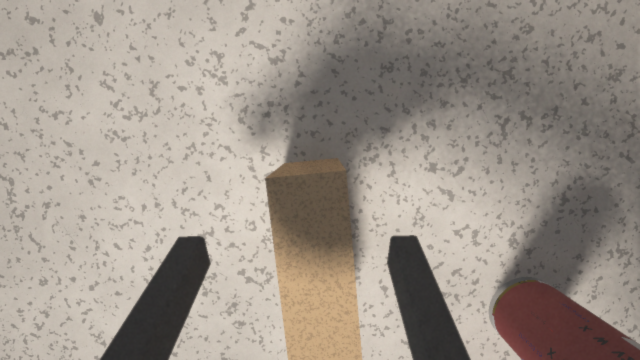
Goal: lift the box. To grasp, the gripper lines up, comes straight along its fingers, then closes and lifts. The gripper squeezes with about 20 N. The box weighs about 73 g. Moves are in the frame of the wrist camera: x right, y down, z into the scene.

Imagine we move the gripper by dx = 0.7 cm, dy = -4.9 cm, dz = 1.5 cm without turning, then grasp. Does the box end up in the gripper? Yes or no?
No

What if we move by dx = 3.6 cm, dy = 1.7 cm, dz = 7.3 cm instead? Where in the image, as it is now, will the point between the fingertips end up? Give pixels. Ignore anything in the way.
(359, 250)

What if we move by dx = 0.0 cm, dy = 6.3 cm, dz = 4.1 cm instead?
(303, 346)
